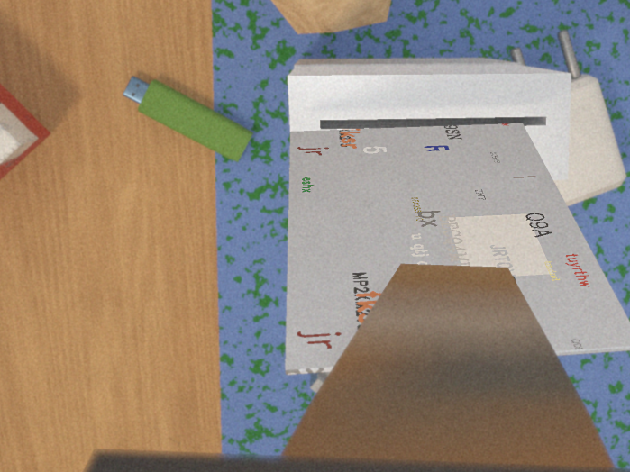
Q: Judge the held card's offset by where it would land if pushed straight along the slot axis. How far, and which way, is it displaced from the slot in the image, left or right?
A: 7 mm left
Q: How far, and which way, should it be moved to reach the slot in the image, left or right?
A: 7 mm right
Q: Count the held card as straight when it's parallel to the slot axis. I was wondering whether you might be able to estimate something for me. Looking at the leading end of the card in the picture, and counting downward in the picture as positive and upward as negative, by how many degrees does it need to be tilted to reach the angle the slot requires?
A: +18°
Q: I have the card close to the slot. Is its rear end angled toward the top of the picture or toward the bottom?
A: Bottom
